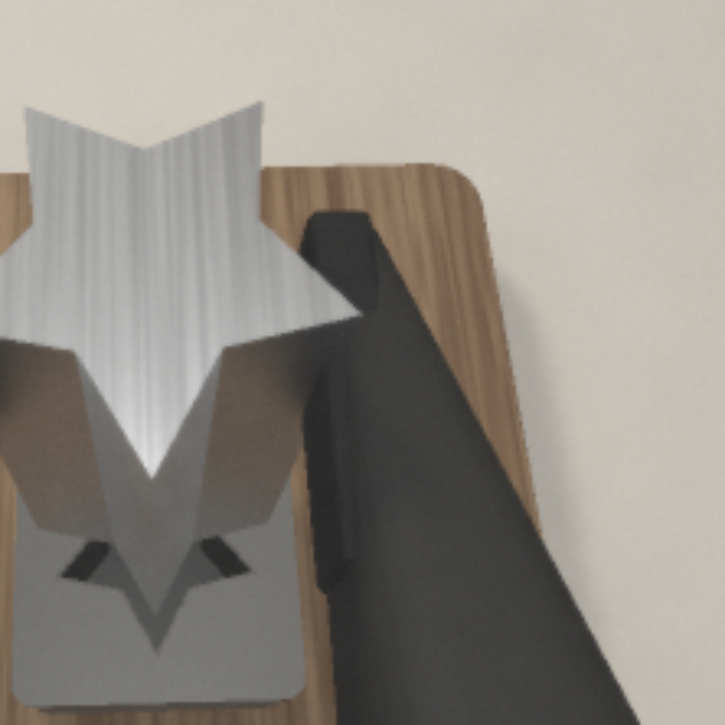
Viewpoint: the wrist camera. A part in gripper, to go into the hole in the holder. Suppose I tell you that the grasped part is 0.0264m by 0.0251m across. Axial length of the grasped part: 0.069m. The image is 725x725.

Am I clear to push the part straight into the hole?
Yes. It's lined up and straight, so guide it straight in.

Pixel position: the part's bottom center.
[152, 487]

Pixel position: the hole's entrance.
[155, 540]

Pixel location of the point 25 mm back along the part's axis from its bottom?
[151, 432]

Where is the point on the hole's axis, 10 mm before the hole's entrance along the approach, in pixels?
[155, 528]

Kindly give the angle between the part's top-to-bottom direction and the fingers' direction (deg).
90.3

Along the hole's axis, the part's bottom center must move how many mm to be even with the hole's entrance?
Hard to tell from nearly end-on: about 29 to 47 mm. A look from the side would settle it.

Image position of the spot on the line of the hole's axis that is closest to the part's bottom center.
[154, 487]

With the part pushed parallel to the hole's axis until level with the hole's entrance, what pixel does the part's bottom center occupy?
[153, 541]
